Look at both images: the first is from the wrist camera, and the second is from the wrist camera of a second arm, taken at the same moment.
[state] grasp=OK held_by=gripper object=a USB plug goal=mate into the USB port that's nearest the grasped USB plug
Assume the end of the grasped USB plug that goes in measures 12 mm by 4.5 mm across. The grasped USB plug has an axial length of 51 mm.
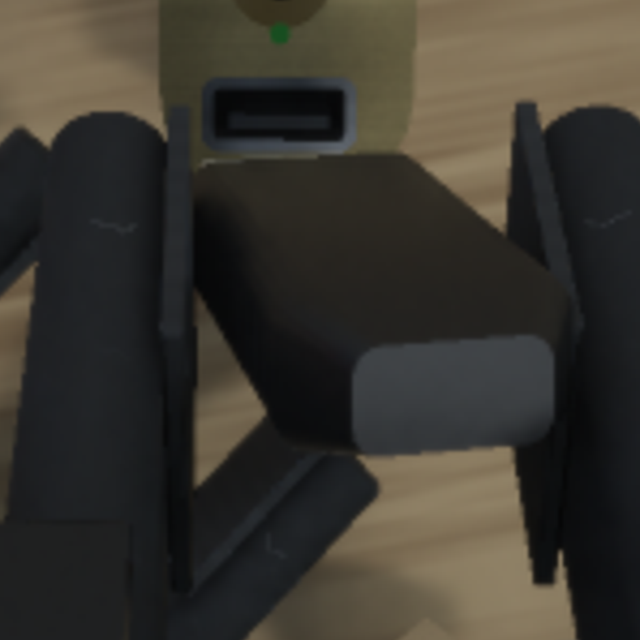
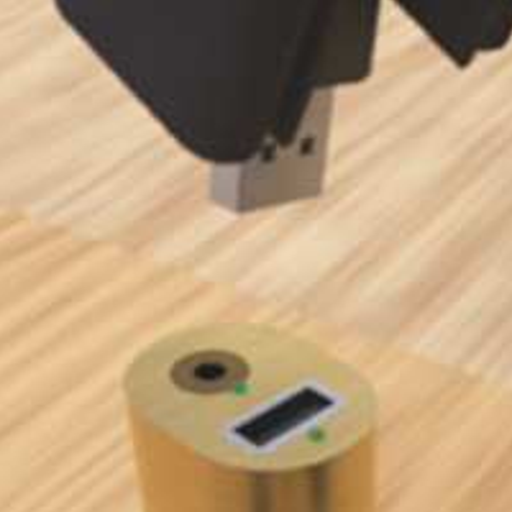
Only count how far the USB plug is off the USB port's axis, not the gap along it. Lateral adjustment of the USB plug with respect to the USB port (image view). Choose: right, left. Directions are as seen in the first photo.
Right

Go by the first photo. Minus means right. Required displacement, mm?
-1 mm

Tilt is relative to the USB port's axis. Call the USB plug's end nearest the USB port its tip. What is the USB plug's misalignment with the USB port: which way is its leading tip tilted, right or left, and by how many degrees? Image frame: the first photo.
Left, 11 degrees

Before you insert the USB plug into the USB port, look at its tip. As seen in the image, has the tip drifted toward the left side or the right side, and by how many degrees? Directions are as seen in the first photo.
The left side, 11 degrees
